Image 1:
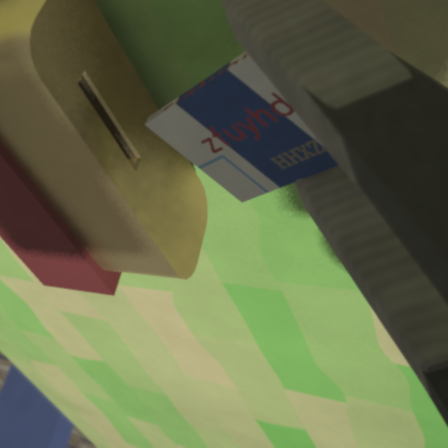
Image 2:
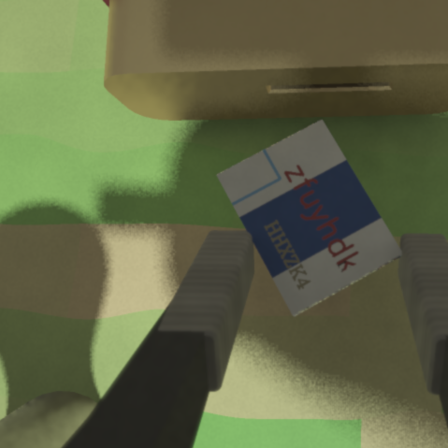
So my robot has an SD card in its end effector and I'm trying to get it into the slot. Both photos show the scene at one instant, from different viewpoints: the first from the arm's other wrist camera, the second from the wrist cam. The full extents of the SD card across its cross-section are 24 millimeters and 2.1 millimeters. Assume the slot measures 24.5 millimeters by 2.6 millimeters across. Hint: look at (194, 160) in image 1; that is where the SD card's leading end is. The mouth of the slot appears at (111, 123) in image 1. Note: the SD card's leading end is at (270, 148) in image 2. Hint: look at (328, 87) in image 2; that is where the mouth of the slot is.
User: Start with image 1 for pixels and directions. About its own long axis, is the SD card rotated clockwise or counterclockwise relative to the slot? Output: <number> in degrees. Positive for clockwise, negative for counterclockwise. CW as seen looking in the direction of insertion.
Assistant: 5
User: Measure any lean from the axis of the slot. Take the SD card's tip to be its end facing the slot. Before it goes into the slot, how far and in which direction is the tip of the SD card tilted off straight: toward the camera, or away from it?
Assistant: 24° away from the camera
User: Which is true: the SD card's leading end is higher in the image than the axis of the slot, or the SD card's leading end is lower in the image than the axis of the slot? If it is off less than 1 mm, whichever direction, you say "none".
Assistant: lower
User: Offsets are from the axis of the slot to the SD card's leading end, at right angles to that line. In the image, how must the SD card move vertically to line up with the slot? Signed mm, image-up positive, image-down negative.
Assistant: +8 mm
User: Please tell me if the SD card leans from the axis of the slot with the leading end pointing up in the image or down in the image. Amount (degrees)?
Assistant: down, 19°
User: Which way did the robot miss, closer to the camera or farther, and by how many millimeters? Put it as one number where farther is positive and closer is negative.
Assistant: +9 mm
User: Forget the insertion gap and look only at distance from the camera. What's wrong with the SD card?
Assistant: Too far from the camera.
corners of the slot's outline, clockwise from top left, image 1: (84, 74), (139, 158), (135, 168), (80, 83)
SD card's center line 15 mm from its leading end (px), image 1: (248, 131)
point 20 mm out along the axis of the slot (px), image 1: (209, 115)
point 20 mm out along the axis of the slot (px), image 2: (328, 183)
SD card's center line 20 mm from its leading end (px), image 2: (318, 232)
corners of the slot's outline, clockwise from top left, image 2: (268, 86), (389, 83), (389, 88), (270, 92)
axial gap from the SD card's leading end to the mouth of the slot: 12 mm
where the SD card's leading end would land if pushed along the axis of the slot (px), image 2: (271, 89)
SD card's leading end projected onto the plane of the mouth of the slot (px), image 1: (136, 161)
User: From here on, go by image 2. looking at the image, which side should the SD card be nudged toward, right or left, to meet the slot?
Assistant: right
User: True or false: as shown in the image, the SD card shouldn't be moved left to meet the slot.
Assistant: True
